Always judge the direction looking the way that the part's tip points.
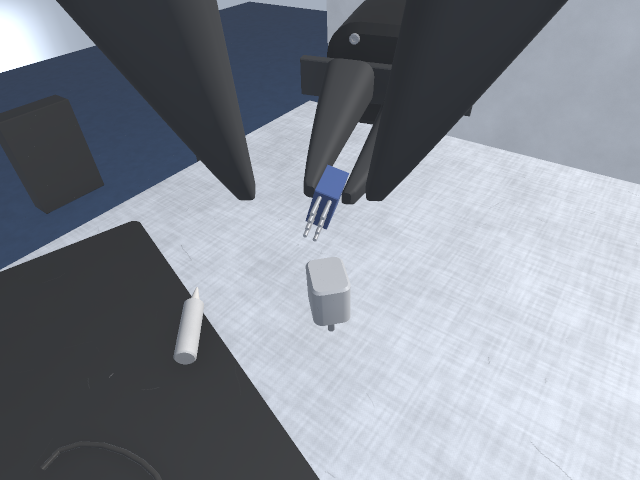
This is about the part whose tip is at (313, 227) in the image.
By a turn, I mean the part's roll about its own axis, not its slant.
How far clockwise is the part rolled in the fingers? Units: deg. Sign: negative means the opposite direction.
-15
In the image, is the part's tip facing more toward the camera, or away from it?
Toward
